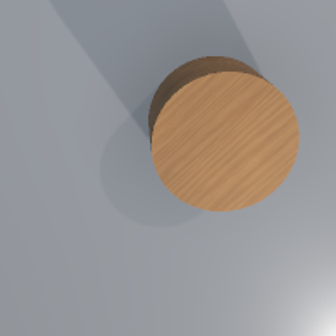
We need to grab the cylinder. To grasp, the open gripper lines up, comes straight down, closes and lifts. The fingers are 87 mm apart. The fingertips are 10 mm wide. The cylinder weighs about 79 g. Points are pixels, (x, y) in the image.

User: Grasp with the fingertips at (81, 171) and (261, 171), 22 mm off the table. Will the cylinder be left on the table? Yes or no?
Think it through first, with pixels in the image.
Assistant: Way in: a finger hits the cylinder at (272, 176).
Answer: Yes
